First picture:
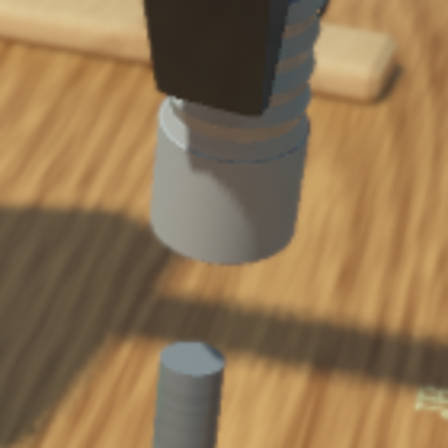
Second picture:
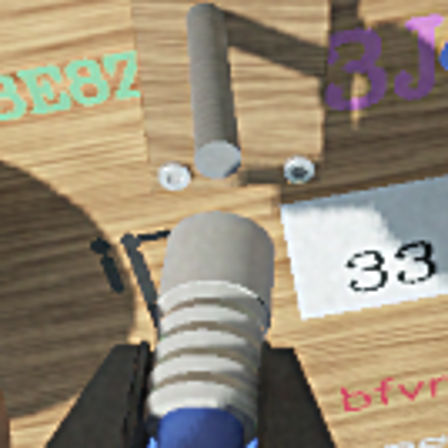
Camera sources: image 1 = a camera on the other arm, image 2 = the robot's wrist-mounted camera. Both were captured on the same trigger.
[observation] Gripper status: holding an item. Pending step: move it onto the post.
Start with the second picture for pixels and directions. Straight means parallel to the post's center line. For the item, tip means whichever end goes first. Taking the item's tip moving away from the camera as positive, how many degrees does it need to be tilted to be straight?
3°

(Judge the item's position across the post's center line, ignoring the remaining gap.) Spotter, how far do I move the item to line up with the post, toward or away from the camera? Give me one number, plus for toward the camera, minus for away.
+2 mm

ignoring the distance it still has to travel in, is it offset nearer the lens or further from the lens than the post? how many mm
further from the lens, 2 mm

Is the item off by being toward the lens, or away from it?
Away from the lens, 2 mm.

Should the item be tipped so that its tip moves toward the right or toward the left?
Its tip should move toward the left.
